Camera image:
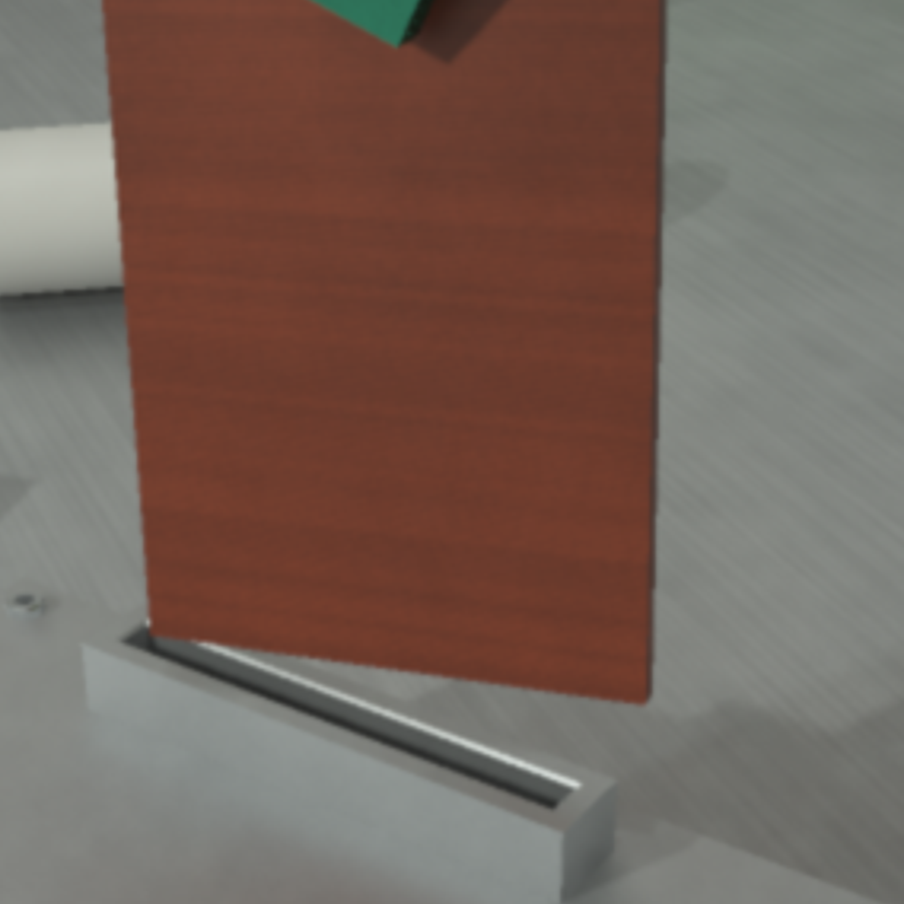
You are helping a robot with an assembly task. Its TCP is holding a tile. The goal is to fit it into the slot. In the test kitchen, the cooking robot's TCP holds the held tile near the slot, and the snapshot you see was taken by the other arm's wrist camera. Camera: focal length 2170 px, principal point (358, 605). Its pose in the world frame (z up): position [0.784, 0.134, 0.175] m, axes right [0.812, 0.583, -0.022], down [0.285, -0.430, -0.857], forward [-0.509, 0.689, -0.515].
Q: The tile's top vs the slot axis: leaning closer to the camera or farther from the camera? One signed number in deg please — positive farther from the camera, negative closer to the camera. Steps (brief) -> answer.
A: If it were straight, the tile would be seen about 57° from end-on
It's seen about 66° from end-on
Its top leans 66 - 57 = 9° farther from the camera, so its lower end points closer to the camera
Answer: 9
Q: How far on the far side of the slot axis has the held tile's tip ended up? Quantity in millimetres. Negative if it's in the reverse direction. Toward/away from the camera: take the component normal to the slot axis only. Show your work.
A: Lower end at (391, 665), slot at (335, 708)
Gap along the axis ≈ 7.6 mm
Pushed straight in, it lands at (392, 728)
Its miss has a component of 21.8 px closer to the camera
Scale that way ≈ 5.5 px/mm
Offset = 21.8 / 5.5 = 4.0 mm
Answer: -4.0
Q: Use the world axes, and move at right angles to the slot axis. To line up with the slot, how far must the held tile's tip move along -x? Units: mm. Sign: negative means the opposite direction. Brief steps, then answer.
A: Move right ≈ -5.8 mm, along [0.80, 0.59, 0.00]
Move farther from the camera ≈ 4.0 mm, along [-0.59, 0.80, 0.00]
x: -5.8 × 0.8 + 4.0 × -0.59 = -7.0 mm
Answer: 7.0
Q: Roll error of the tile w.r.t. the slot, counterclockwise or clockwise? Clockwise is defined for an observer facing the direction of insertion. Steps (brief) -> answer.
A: Across its lower end, its midline runs from (155, 632) to (649, 701)
Matched to the slot, that would run from (188, 611) to (624, 726)
So it's rolled about 13° counterclockwise
Answer: Counterclockwise
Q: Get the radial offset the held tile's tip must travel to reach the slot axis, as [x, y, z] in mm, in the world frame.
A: [-7.0, -0.2, 0.0]
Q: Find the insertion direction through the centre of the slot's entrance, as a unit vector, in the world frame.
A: [0.00, 0.00, -1.00]
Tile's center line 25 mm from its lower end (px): (384, 424)
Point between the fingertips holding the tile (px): (378, 2)
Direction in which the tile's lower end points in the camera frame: [0.03, 0.92, 0.38]
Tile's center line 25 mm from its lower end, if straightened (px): (387, 439)
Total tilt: 8°
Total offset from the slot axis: 7.0 mm
